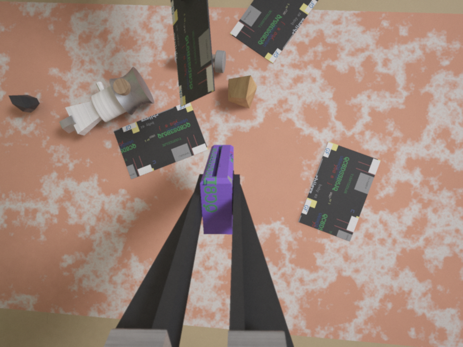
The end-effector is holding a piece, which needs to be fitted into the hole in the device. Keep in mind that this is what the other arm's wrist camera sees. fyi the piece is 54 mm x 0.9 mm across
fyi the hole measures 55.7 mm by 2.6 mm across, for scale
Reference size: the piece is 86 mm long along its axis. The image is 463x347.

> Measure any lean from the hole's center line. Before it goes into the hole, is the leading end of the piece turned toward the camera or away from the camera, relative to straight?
toward

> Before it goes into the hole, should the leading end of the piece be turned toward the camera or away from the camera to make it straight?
away

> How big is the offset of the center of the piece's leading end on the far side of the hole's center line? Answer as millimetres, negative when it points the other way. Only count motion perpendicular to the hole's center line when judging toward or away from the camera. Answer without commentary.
25.9

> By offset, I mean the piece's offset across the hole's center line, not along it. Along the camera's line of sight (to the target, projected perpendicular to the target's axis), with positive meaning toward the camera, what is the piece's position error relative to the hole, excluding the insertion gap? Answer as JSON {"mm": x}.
{"mm": -25.9}

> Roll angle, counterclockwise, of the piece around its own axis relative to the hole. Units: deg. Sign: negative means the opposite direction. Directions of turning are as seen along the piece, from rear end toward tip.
35
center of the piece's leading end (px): (195, 99)
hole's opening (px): (217, 158)
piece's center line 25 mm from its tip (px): (192, 62)
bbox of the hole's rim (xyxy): [211, 145, 221, 176]
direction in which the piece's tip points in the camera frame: [0.07, 0.99, 0.12]
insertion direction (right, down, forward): [0.00, 0.90, 0.43]
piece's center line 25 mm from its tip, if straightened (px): (192, 60)
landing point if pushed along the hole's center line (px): (198, 146)
